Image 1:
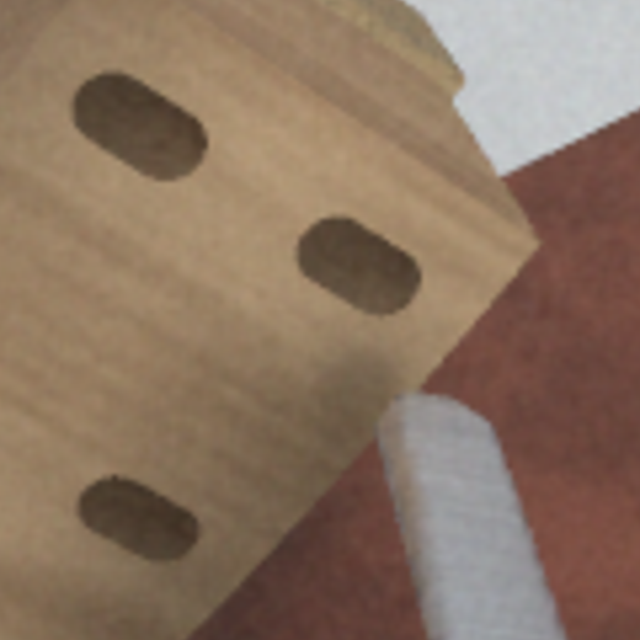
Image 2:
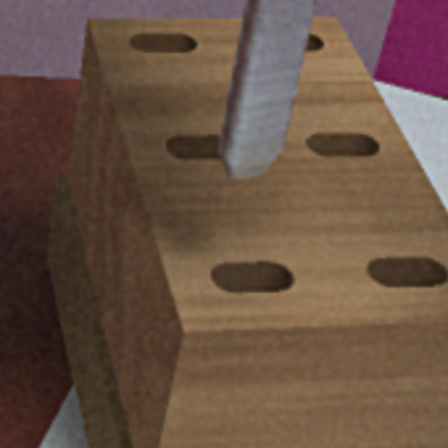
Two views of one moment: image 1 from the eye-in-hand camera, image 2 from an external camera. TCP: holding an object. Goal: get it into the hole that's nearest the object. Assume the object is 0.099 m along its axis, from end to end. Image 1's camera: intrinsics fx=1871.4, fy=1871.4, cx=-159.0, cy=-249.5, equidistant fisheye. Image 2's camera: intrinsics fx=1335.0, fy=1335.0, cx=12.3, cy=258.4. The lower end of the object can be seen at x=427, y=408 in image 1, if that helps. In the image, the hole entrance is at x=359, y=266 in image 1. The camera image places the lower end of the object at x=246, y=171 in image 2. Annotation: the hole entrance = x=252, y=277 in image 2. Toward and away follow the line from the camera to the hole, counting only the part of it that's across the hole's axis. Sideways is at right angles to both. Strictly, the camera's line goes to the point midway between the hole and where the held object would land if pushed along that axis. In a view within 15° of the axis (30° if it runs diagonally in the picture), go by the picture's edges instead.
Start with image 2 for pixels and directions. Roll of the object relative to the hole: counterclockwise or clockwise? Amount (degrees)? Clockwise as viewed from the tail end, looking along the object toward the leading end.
counterclockwise, 19 degrees

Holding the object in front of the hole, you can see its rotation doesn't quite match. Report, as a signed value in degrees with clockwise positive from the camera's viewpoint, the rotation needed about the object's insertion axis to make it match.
+19 degrees

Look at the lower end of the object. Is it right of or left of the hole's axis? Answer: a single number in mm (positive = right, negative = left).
-5

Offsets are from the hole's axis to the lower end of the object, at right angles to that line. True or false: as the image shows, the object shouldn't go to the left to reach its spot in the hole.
True

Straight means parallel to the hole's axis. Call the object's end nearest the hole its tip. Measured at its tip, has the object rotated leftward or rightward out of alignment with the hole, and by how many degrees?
Rightward, 2°

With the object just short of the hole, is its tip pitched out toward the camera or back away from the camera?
Out toward the camera
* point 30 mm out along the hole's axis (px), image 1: x=427, y=433
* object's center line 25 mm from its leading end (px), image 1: x=483, y=591
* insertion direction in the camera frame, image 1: [0.06, -0.20, 0.98]
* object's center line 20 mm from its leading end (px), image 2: x=270, y=53
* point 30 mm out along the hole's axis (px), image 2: x=291, y=122
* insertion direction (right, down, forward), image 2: [-0.07, 0.75, 0.66]
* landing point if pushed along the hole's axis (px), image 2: x=223, y=271
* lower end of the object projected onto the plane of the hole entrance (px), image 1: x=382, y=300
